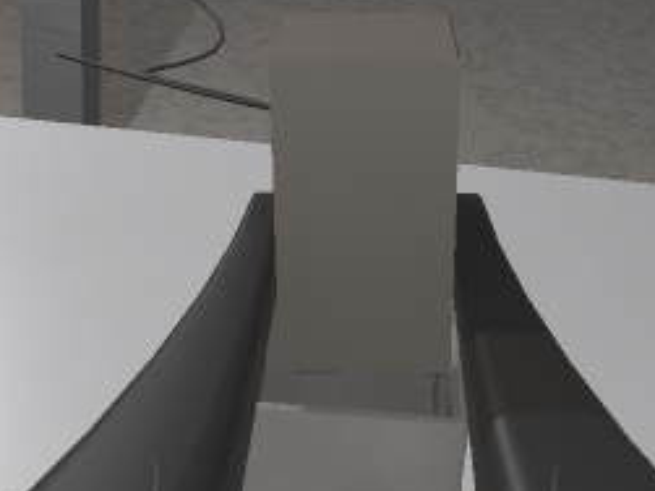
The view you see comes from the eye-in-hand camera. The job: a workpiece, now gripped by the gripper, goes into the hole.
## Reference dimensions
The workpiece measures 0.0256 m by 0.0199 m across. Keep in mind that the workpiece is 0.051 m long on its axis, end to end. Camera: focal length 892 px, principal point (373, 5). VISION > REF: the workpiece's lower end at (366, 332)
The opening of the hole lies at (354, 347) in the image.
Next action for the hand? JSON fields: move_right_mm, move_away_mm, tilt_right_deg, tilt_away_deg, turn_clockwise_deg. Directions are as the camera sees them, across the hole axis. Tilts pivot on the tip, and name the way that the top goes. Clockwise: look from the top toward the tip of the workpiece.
{"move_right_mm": -1.7, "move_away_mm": 3.1, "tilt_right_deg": 5, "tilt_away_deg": 0, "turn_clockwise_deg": 0}

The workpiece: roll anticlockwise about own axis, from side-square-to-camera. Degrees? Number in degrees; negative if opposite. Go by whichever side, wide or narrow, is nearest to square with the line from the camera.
-1
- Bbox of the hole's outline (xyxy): [249, 294, 453, 411]
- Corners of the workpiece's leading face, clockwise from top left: (294, 296), (439, 297), (447, 374), (282, 372)
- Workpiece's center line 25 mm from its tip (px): (366, 193)
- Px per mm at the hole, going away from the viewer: 4.0
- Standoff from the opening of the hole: 5 mm
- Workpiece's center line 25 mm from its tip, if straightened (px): (380, 193)
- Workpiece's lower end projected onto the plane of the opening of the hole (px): (363, 361)
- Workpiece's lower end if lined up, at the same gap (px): (357, 319)
